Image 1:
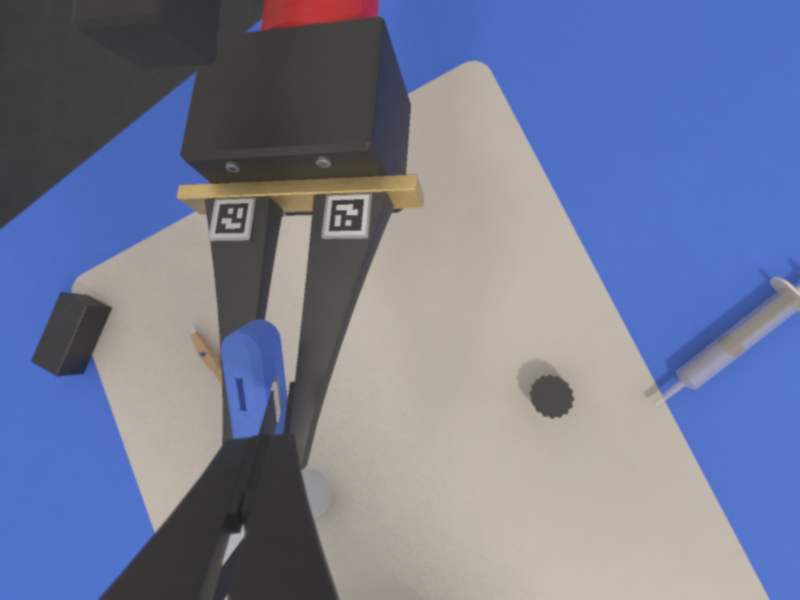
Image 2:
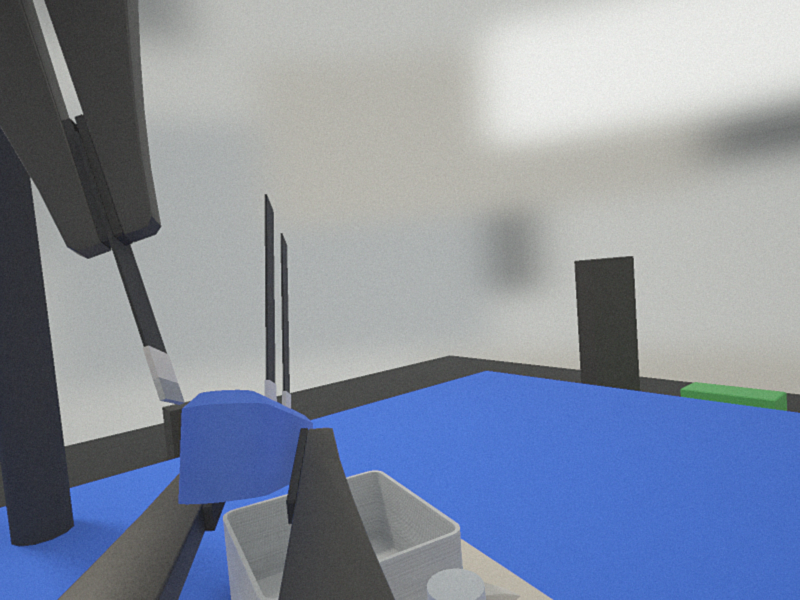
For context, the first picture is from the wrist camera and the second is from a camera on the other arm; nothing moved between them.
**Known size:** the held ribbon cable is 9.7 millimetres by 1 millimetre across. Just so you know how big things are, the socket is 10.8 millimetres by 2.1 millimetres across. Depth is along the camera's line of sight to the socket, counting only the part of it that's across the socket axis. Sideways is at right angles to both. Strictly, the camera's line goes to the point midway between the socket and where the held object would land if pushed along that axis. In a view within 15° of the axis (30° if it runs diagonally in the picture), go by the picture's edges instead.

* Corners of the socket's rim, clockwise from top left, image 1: (235, 378), (241, 378), (246, 411), (239, 411)
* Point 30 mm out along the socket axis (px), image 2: (247, 248)
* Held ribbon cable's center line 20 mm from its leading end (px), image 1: (269, 423)
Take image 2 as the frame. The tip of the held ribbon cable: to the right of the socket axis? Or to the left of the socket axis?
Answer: Left
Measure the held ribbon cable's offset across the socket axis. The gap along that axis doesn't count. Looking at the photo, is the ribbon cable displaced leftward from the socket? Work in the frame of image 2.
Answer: Yes
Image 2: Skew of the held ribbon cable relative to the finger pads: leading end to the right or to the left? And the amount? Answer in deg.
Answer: 0.0 degrees
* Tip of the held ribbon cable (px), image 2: (172, 401)
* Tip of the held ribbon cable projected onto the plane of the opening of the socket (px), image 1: (278, 391)
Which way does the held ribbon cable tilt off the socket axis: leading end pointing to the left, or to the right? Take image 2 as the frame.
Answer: Right
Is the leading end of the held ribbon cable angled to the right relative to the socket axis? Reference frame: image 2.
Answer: Yes
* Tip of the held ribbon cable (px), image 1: (278, 391)
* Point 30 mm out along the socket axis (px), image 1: (179, 446)
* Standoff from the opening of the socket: 0.3 mm
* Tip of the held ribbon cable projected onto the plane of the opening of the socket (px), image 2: (172, 403)
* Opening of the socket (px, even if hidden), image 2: (247, 399)
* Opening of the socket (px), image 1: (240, 395)
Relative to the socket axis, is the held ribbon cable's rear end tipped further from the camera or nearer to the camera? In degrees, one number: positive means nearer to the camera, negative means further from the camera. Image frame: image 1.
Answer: 15.4
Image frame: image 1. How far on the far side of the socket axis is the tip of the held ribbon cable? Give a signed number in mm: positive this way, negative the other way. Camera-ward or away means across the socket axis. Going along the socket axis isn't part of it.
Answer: -11.0
